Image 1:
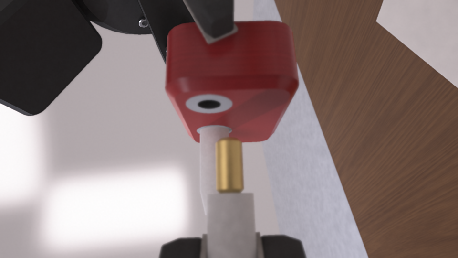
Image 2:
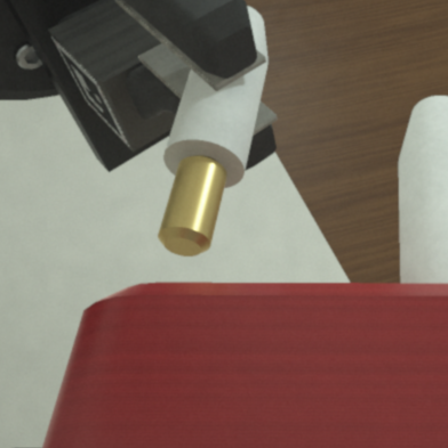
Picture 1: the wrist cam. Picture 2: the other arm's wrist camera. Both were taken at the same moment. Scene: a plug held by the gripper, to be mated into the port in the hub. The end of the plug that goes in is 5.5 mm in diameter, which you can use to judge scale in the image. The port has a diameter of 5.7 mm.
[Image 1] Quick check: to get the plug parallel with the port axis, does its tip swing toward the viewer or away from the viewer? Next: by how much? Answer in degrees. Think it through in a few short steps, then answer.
If it were straight, the plug would be seen about 74° from end-on
It's seen about 77° from end-on
Its tail end leans 77 - 74 = 3° away from the viewer, so its tip points toward the viewer
Answer: Away, 3°

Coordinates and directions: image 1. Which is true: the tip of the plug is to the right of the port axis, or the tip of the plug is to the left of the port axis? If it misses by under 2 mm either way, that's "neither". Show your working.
Tip at [228, 139], port at [209, 104]
Gap along the axis ≈ 10.6 mm
Pushed straight in, it lands at [227, 93]
Its miss has a component of 18.2 px to the right
Scale that way ≈ 4.32 px/mm
Offset = 18.2 / 4.32 = 4.2 mm
Answer: Right

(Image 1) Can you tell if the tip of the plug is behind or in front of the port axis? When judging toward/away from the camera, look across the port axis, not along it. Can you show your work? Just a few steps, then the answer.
Image 1: tip at [228, 139], port at [209, 104]
Image 2: tip at [182, 247], port at [215, 323]
Let g be the gap along the axis, d the offset away from image 1's camera, and s the offset to the right in image 1
s ≈ 4.2 mm
In image 1 it looks 7.2 mm out along the axis: 0.92 g + 0.39 d - 0.01 s = 7.2
In image 2 it looks -4.6 mm across the axis (right is positive): 0.95 d + 0.31 s = -4.6
Solving: g = 10.5 mm, d = -6.2 mm
Answer: In front

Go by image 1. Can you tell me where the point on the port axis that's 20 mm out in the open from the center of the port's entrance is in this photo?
[209, 188]

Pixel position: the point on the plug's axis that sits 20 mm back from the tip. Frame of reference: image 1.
[231, 243]

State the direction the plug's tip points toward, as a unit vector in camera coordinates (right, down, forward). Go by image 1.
[-0.03, -0.96, 0.27]

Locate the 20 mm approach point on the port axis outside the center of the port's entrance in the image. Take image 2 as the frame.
[243, 151]

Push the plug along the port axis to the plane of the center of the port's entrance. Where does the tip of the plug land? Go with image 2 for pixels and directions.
[162, 342]
